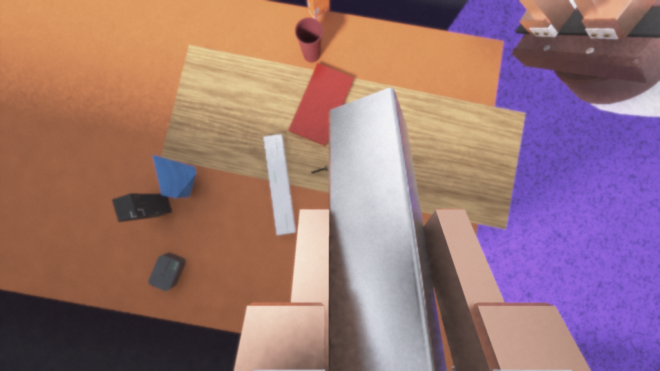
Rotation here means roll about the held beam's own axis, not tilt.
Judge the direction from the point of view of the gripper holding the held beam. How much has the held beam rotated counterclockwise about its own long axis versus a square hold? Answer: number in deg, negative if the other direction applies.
28
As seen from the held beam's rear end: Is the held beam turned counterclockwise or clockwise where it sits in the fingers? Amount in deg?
Counterclockwise, 28 degrees
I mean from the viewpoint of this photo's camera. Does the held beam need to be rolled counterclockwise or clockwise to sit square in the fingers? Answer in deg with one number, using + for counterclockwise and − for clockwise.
-28
